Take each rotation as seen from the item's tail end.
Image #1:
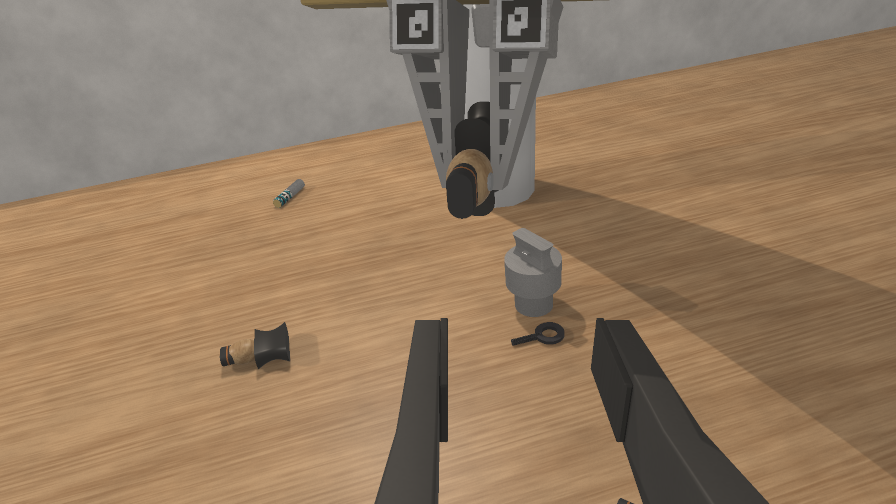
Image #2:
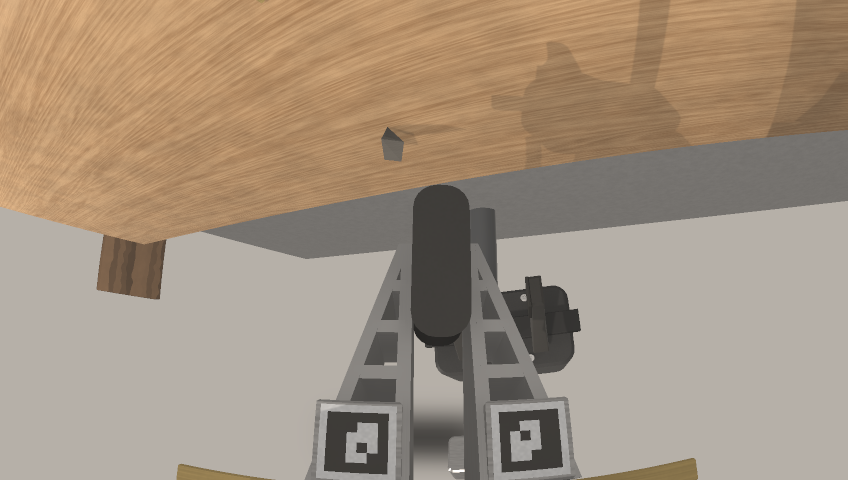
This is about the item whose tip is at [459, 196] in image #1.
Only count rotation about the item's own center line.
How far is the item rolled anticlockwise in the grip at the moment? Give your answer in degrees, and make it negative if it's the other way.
-1
